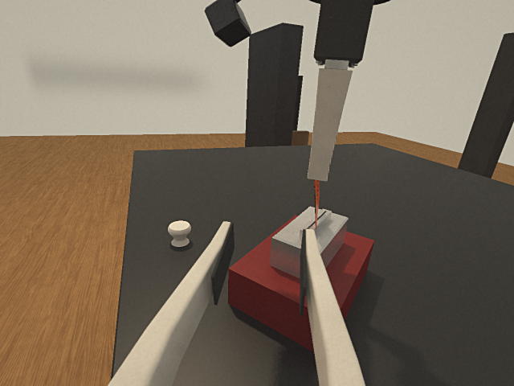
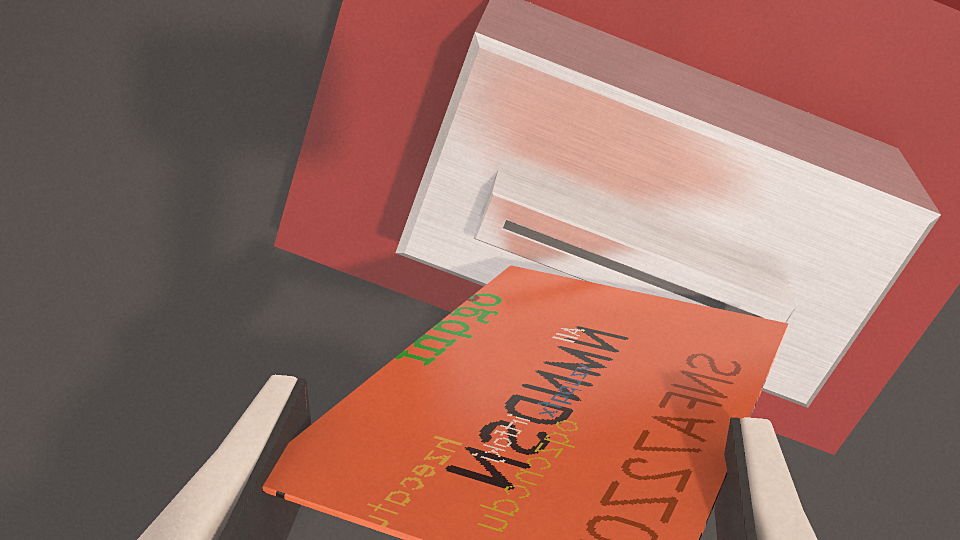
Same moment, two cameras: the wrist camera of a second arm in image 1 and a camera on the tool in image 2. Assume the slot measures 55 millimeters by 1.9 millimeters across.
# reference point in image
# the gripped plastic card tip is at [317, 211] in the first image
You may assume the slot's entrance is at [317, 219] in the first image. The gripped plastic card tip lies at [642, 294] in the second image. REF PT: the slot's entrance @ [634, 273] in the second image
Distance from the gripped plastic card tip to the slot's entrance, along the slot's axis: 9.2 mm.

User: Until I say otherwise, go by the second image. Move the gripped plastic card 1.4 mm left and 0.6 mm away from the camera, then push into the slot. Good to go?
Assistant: No. Tilt the gripped plastic card's rear end 17° right and 10° away from the camera, pivoting on its tip. Turn it 19° clockwise, as seen from its rear end. Then make that move, and slide it straight in.
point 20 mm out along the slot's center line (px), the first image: [319, 203]
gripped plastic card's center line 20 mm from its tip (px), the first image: [317, 197]
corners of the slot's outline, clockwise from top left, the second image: [508, 221], [761, 317], [757, 325], [504, 229]
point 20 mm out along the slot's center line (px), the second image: [635, 327]
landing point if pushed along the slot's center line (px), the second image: [641, 270]
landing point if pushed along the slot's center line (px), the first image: [316, 218]
